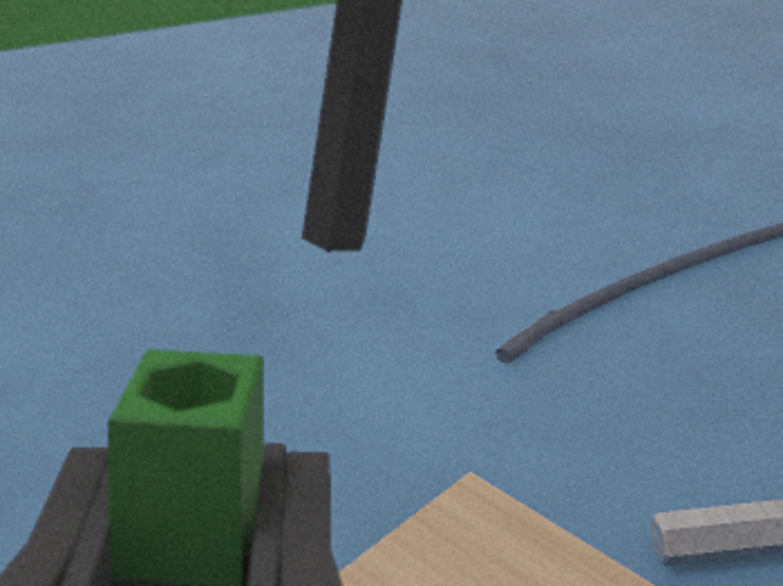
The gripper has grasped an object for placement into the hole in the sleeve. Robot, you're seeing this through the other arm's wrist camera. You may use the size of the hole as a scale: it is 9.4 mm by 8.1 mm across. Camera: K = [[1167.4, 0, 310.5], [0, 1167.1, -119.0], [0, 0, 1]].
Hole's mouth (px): (190, 382)
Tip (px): (333, 238)
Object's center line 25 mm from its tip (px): (365, 32)
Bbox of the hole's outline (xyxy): [140, 359, 238, 408]
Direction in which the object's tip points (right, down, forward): [-0.14, 0.98, 0.12]
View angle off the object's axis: 66°
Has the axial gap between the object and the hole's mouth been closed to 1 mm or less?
Yes
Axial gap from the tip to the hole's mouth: 0.7 mm
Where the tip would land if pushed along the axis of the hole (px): (333, 243)
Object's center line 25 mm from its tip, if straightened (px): (335, 27)
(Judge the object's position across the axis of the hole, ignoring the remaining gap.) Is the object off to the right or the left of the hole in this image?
The right
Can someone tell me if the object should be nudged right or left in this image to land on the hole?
It should be nudged left.
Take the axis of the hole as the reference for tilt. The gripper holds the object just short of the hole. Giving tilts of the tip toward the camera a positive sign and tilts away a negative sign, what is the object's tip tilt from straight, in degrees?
-4°
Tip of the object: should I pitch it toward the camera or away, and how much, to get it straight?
Toward, 4°
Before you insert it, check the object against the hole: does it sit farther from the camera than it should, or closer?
Farther
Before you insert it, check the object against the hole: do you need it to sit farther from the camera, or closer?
Closer
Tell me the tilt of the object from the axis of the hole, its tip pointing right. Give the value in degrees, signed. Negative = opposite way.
-8
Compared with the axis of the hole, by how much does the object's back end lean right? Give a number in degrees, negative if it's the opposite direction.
+8
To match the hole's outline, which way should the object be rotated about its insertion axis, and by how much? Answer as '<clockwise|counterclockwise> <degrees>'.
counterclockwise 6
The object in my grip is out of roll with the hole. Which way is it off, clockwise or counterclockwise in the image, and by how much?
Clockwise, by 6°.
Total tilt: 9°
